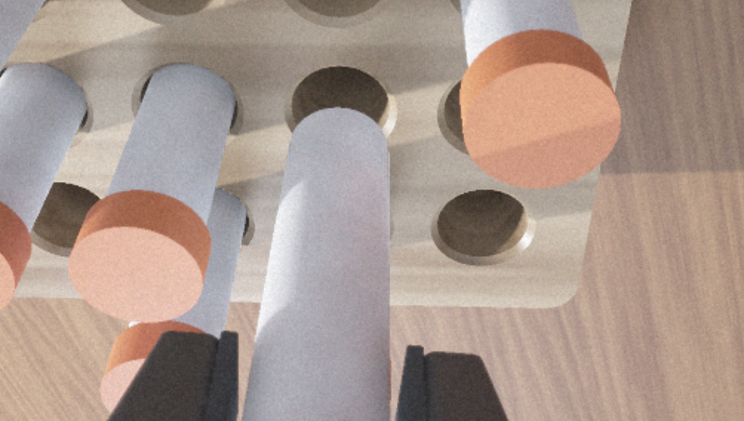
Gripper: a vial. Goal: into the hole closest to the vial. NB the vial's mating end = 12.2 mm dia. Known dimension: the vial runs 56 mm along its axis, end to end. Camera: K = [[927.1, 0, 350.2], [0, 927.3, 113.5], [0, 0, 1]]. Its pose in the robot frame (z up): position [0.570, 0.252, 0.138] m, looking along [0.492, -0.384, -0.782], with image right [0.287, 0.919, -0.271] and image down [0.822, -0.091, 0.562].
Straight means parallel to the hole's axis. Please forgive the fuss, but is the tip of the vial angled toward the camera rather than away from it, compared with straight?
No
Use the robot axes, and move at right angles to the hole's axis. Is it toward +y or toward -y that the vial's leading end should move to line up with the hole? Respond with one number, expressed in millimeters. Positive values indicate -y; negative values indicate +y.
1
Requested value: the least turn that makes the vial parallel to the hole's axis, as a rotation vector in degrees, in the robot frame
[2, 6, -1]
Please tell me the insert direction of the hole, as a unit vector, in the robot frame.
[-0.07, -0.22, -0.97]
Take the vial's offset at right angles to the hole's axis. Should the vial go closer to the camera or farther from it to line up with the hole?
Farther
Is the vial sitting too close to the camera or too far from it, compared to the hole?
Too close
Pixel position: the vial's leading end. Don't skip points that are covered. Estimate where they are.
(339, 146)
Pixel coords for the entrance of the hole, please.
(340, 111)
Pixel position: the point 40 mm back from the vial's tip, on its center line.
(318, 390)
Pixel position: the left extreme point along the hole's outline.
(290, 108)
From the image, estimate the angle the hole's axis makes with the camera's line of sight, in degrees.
36°
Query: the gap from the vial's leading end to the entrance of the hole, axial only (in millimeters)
12 mm
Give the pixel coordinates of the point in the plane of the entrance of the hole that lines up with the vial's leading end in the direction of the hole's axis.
(343, 92)
